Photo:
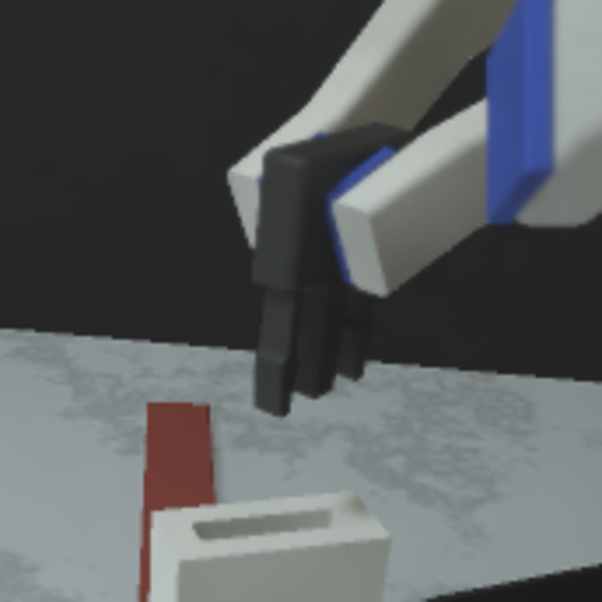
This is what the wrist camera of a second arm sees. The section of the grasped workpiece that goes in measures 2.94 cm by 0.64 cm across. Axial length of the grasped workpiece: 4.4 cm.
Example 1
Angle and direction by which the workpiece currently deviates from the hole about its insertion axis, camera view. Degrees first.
34° counterclockwise

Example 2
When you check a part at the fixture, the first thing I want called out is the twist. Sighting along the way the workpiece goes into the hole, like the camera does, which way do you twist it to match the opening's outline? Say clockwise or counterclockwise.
clockwise

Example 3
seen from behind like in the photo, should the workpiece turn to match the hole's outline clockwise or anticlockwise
clockwise

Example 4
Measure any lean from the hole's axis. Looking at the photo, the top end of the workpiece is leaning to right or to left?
right

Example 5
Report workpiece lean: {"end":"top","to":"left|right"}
{"end":"top","to":"right"}

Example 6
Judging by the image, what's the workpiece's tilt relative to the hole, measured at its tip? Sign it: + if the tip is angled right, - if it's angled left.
-2°

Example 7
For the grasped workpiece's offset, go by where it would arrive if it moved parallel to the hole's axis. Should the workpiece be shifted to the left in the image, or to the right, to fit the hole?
It should be shifted to the left.

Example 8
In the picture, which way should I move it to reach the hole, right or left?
left

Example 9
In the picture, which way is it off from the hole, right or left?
right

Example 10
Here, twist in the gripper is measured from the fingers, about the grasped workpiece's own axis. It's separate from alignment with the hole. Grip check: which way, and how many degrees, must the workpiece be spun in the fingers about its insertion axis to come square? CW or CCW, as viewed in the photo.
CW 13°
